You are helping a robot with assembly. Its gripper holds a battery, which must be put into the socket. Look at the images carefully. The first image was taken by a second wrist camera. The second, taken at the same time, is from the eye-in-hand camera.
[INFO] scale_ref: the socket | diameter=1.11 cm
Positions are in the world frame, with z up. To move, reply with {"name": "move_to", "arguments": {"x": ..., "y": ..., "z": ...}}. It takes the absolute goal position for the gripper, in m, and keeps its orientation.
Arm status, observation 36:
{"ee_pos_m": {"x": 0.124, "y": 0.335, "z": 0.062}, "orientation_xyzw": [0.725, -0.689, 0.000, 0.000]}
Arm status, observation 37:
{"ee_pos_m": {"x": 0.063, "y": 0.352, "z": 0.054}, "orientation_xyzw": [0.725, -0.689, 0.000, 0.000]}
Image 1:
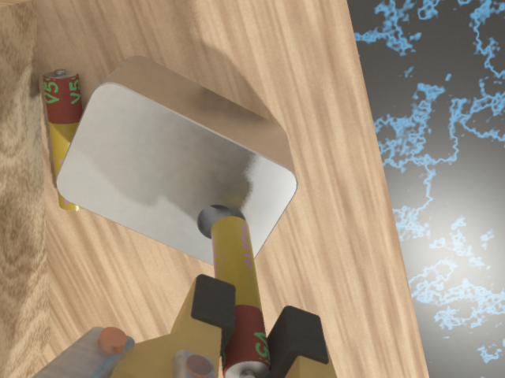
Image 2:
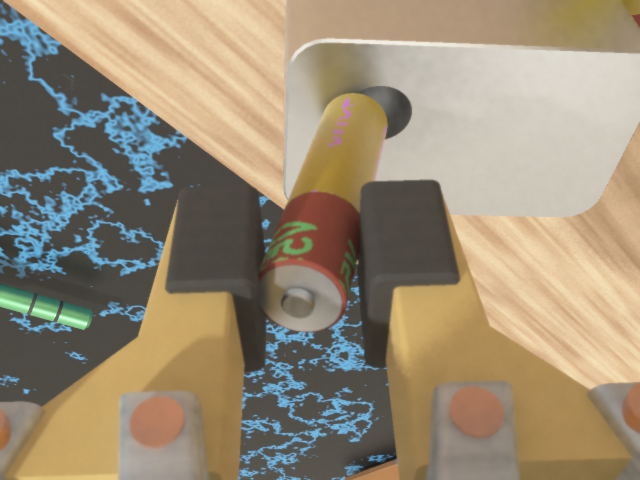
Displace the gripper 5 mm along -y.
{"name": "move_to", "arguments": {"x": 0.063, "y": 0.347, "z": 0.054}}
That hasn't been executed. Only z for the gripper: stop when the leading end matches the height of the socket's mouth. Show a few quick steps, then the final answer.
Now at {"x": 0.063, "y": 0.352, "z": 0.054}
Move by {"x": 0.000, "y": 0.000, "z": -0.002}
x: 0.063 + 0.000 = 0.063
y: 0.352 + 0.000 = 0.352
z: 0.054 - 0.002 = 0.052
So: {"name": "move_to", "arguments": {"x": 0.063, "y": 0.352, "z": 0.052}}
